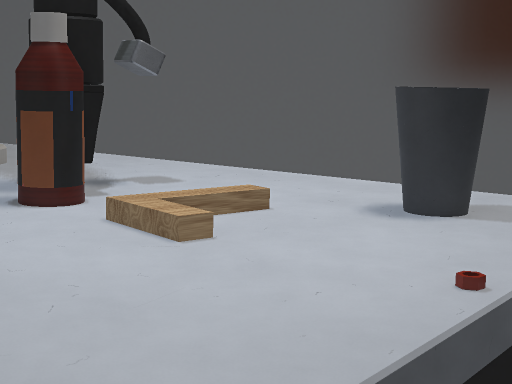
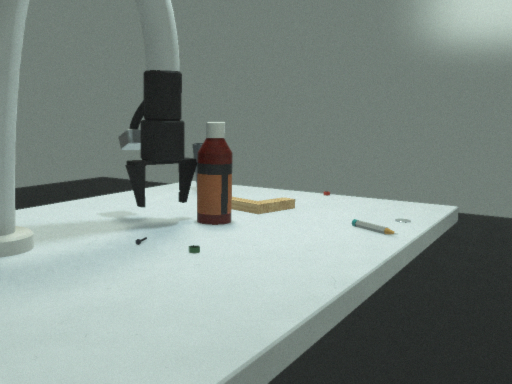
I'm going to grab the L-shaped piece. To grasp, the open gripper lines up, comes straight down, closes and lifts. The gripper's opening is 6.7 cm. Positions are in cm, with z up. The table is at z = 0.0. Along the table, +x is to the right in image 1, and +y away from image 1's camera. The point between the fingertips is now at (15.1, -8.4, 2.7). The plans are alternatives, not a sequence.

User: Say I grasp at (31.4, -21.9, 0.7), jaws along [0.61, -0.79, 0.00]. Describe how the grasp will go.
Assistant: A finger hits the L-shaped piece on the way in.

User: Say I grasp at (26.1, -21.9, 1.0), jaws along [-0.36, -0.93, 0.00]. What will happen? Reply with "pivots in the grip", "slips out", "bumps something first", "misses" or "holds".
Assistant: bumps something first

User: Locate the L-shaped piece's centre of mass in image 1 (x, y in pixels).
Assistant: (184, 208)

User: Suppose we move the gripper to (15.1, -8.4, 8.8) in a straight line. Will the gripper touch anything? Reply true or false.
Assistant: false

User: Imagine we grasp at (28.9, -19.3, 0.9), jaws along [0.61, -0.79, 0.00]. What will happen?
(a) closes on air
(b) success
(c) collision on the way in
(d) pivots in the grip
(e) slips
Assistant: b

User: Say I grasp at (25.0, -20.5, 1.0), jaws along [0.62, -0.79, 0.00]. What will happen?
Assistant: It's held firmly, and lifts cleanly.

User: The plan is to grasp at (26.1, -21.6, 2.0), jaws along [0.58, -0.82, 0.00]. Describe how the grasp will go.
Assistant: The fingers miss it, and close on air.

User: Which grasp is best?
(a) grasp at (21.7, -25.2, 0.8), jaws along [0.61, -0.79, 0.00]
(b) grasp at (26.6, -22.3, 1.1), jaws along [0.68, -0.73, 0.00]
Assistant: (b)

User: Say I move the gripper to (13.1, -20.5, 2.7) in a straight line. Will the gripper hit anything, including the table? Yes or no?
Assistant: Yes

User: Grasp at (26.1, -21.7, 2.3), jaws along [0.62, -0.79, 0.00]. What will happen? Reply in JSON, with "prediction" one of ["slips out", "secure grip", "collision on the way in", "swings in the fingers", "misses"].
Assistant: {"prediction": "misses"}

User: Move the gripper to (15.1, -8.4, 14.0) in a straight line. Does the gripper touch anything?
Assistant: No.

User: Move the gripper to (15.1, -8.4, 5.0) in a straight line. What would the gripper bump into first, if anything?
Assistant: Nothing

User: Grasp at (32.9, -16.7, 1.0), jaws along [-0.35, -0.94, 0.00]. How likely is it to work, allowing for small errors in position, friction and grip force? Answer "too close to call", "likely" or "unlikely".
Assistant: unlikely
